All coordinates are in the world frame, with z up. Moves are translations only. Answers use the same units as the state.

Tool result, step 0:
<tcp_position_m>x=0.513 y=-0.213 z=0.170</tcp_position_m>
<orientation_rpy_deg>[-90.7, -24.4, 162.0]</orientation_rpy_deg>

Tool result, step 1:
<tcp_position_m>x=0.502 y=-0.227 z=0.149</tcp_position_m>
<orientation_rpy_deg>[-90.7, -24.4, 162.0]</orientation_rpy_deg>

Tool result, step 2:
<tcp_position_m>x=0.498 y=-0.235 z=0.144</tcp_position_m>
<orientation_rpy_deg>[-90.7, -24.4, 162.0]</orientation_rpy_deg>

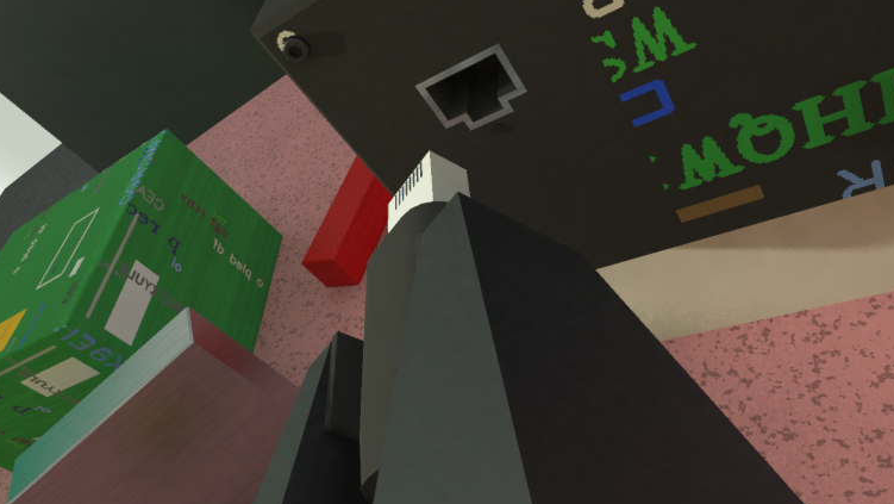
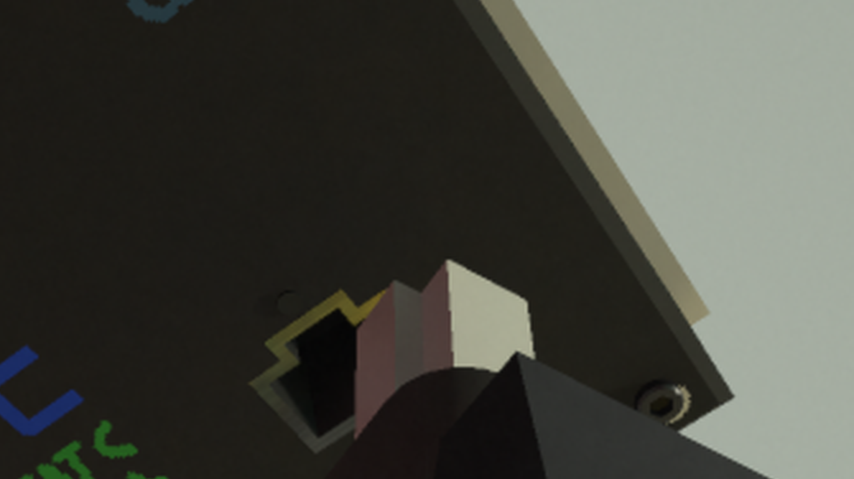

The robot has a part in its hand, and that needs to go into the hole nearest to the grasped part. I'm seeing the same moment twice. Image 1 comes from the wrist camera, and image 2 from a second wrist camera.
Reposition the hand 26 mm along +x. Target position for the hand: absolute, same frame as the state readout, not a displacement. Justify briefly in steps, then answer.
Now at x=0.498 y=-0.235 z=0.144
Move by x=0.026 y=0.000 z=0.000
x: 0.498 + 0.026 = 0.524
y: -0.235 + 0.000 = -0.235
z: 0.144 + 0.000 = 0.144
Final answer: x=0.524 y=-0.235 z=0.144

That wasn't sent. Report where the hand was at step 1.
x=0.502 y=-0.227 z=0.149
